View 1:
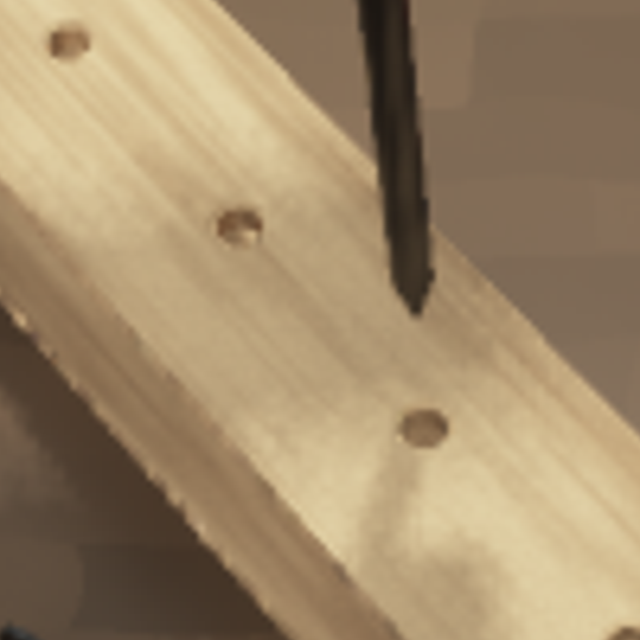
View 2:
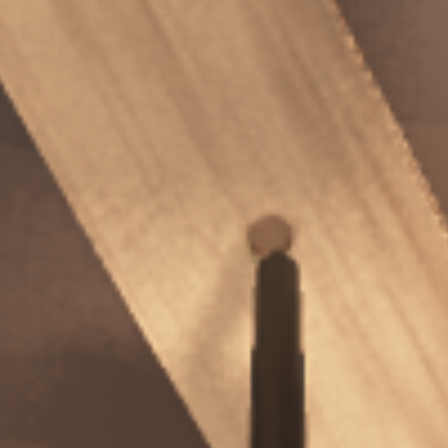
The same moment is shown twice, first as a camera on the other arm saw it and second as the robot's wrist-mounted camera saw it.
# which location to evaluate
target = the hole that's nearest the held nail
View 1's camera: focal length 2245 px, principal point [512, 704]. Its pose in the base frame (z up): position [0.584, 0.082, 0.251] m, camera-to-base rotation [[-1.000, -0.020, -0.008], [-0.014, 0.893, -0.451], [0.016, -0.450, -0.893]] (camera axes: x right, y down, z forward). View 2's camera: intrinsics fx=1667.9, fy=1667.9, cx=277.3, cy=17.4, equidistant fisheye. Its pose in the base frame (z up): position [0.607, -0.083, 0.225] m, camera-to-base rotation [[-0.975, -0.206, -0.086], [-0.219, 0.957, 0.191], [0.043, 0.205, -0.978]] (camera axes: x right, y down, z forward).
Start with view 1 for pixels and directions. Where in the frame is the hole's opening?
[424, 424]
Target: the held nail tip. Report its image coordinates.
[416, 317]
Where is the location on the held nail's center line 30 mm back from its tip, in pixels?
[391, 81]
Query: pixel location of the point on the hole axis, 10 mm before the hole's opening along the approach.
[422, 361]
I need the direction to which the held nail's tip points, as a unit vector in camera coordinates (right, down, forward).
[0.03, 0.44, 0.90]
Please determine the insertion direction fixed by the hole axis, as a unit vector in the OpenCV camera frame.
[-0.02, 0.45, 0.89]
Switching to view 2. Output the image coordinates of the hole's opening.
[270, 239]
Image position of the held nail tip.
[277, 251]
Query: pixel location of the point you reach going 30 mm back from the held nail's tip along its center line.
[277, 398]
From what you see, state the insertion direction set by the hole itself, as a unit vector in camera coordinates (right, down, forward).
[-0.04, -0.20, 0.98]
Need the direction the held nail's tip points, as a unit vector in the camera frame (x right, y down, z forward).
[0.00, -0.20, 0.98]
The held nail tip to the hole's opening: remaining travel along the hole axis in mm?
12.1 mm
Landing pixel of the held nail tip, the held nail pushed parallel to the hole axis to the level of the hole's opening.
[272, 207]
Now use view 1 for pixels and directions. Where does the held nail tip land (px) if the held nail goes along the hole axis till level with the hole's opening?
[419, 396]
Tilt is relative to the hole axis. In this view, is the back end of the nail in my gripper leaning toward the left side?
Yes
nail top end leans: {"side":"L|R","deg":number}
{"side":"L","deg":2.4}
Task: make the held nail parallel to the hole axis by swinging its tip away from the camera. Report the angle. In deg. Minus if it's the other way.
-0.4
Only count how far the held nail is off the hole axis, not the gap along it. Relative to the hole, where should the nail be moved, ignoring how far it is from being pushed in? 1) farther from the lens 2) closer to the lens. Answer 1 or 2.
2
